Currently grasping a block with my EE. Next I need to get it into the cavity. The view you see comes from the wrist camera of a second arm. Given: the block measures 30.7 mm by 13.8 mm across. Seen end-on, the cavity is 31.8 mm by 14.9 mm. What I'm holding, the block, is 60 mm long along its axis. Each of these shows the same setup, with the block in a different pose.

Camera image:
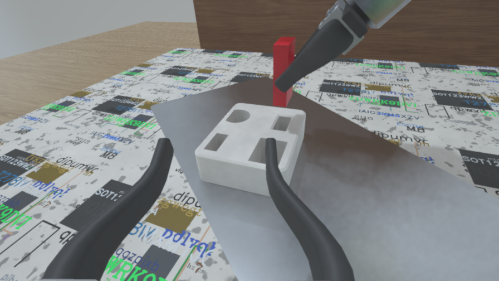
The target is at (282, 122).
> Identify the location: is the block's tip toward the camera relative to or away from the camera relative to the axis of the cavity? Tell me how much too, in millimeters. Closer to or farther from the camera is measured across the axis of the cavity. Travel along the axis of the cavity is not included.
Toward, 0.3 mm
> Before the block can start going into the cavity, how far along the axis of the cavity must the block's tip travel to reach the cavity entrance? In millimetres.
27.3 mm

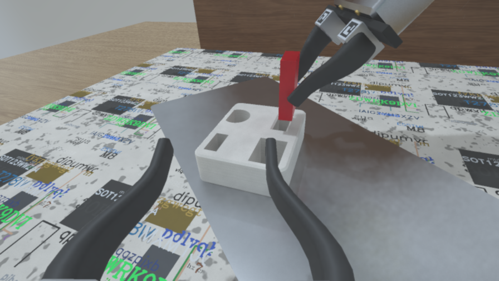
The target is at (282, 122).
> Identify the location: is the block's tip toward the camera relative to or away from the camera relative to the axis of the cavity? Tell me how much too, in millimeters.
Toward, 9.6 mm
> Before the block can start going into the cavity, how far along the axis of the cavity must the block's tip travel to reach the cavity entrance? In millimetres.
16.4 mm

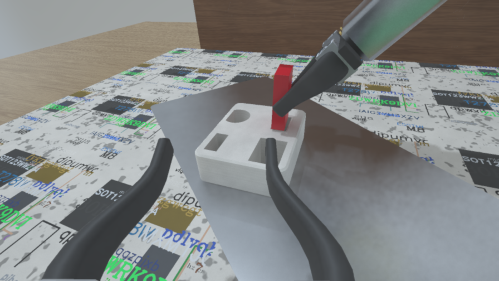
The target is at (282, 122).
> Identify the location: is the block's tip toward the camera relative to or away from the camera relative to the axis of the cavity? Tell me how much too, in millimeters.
Toward, 5.4 mm
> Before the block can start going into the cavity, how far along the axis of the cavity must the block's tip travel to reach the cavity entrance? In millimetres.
2.4 mm

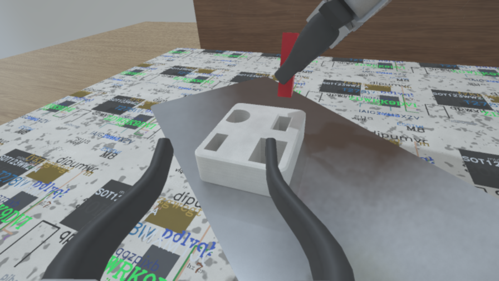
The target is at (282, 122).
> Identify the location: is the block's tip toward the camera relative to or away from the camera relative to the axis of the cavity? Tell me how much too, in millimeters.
Away, 5.9 mm
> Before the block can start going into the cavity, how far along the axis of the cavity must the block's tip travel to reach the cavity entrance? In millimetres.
31.6 mm

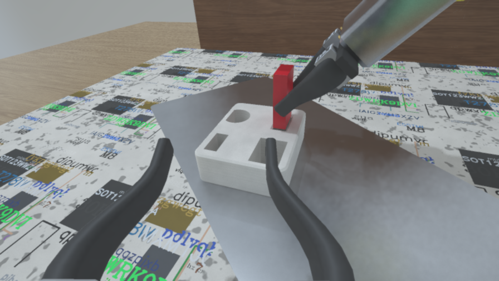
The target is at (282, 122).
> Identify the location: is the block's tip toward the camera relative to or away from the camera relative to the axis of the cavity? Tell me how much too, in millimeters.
0.0 mm
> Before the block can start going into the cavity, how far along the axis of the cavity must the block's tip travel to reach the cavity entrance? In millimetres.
0.5 mm

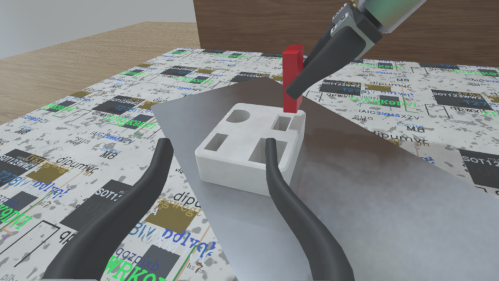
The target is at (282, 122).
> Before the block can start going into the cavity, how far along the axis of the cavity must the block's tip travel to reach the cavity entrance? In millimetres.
19.9 mm

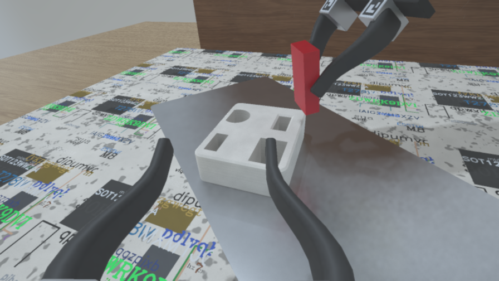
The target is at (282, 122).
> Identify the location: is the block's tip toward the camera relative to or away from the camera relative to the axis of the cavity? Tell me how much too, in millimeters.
Toward, 11.9 mm
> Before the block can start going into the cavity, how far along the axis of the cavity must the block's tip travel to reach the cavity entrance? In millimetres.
27.0 mm

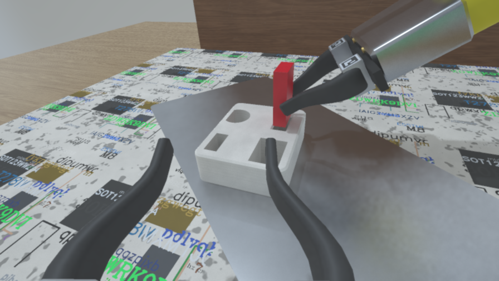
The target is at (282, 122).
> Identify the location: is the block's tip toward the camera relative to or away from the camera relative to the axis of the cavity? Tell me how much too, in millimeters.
0.0 mm
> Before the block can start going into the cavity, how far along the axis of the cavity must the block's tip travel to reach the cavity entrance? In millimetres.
3.0 mm
